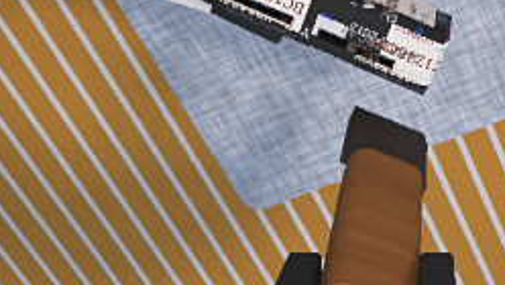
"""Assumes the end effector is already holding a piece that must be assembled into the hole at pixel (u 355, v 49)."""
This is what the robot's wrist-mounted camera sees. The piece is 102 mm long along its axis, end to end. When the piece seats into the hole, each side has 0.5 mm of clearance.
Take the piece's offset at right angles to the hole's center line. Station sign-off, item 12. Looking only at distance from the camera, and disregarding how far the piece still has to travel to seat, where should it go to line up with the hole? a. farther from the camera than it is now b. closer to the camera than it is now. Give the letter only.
b
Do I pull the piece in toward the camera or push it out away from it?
Pull it in toward the camera, 7.1 mm.
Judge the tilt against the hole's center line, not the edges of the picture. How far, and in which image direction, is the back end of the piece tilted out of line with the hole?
2° to the right
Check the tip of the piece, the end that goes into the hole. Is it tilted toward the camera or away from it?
Away from it
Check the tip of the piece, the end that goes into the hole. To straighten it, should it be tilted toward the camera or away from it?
Toward the camera
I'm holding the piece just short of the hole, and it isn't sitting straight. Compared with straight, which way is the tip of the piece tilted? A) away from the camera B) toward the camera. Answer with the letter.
A
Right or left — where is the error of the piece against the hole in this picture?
Right
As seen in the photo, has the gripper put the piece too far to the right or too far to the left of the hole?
It has put it too far to the right.
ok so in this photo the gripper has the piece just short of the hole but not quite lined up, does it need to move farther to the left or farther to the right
farther to the left
